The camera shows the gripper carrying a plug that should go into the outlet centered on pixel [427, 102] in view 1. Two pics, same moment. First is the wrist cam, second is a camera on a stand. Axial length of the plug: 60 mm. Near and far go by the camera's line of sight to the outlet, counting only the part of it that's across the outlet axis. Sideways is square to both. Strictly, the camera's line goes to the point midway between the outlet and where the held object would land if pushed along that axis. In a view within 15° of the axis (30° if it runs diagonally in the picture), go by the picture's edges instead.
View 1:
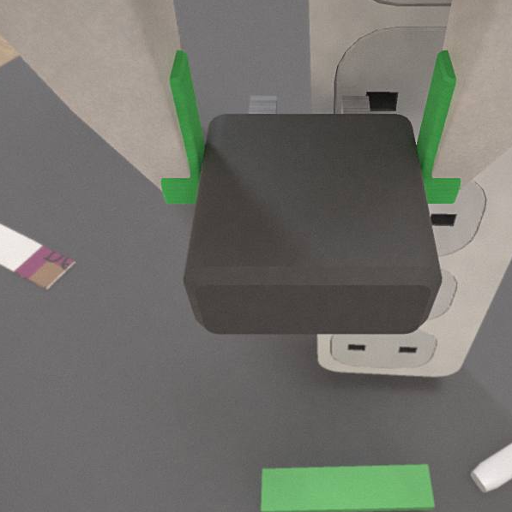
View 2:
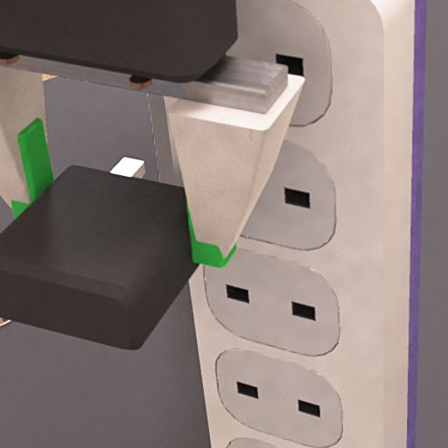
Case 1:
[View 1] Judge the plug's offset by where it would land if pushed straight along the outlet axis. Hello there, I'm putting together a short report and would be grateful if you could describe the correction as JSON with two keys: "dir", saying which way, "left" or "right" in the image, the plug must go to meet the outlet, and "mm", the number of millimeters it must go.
{"dir": "right", "mm": 28.4}
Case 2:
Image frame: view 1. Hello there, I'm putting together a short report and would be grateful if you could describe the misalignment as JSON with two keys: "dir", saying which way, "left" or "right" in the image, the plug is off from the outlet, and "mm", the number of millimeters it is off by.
{"dir": "left", "mm": 28.4}
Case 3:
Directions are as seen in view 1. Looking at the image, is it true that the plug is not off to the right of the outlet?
Yes
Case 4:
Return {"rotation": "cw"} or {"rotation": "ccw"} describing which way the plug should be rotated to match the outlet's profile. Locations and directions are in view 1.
{"rotation": "ccw"}
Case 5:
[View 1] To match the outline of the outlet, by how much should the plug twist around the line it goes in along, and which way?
Anticlockwise, 2°.
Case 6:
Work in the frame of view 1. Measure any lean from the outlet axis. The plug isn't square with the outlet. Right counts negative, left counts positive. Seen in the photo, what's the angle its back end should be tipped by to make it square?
4°
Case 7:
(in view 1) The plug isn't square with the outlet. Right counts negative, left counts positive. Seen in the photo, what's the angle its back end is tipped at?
-4°
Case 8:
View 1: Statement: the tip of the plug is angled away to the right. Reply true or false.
false
